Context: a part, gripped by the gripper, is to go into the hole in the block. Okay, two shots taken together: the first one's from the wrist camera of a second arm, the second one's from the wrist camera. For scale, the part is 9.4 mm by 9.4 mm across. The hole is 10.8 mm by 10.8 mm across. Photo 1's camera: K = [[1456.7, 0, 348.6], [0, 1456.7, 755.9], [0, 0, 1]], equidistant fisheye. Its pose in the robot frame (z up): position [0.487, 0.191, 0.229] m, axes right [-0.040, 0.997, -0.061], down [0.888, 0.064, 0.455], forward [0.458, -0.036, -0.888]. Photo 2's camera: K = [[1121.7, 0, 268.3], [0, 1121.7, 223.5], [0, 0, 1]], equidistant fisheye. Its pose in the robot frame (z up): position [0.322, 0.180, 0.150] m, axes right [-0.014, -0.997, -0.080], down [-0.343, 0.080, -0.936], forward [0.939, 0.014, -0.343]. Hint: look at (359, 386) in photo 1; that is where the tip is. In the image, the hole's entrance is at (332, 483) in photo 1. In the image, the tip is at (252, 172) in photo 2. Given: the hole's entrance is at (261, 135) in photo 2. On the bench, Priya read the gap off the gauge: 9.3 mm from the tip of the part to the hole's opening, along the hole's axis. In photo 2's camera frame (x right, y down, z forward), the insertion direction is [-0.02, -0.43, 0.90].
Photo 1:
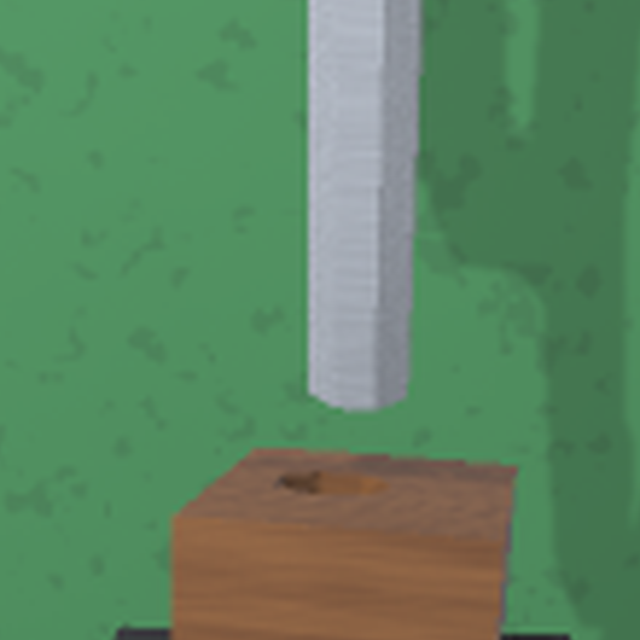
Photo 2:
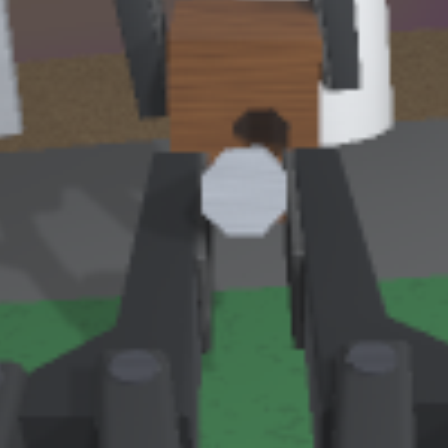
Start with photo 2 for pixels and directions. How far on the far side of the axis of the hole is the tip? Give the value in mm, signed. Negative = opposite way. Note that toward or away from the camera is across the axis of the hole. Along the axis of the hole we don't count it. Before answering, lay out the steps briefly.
Photo 2: tip at (252, 172), hole at (261, 135)
Photo 1: tip at (359, 386), hole at (332, 483)
Let g be the gap along the axis, d the offset away from photo 2's camera, and s the offset to the right in photo 2
s ≈ -1.8 mm
In photo 2 it looks 6.7 mm out along the axis: 0.36 g + 0.93 d + 0.01 s = 6.7
In photo 1 it looks 9.7 mm out along the axis: 0.98 g + 0.19 d + 0.02 s = 9.7
Solving: g = 9.2 mm, d = 3.7 mm
=> +3.7
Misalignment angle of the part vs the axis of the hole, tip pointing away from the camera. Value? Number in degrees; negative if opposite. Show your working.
If it were straight, the part would be seen about 23° from end-on
It's seen about 2° from end-on
Its back end leans 23 - 2 = 21° towards the camera, so its tip points away from the camera
=> +21
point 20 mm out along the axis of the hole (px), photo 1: (341, 279)
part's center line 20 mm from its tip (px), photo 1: (363, 197)
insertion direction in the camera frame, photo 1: [-0.05, 0.93, 0.37]
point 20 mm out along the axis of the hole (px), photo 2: (263, 176)
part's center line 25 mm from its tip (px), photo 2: (251, 176)
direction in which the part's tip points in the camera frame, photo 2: [0.00, -0.07, 1.00]
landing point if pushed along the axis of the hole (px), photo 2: (252, 153)
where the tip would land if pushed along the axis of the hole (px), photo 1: (355, 477)
